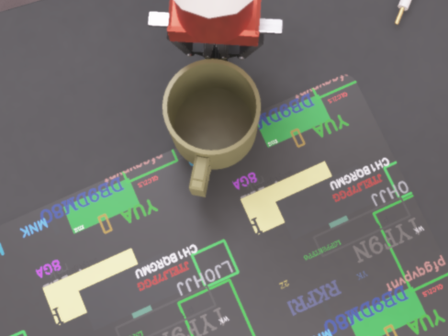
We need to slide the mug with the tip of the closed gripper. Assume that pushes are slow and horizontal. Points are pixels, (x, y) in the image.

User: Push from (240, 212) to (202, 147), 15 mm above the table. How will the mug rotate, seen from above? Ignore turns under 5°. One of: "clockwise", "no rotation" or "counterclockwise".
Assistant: clockwise
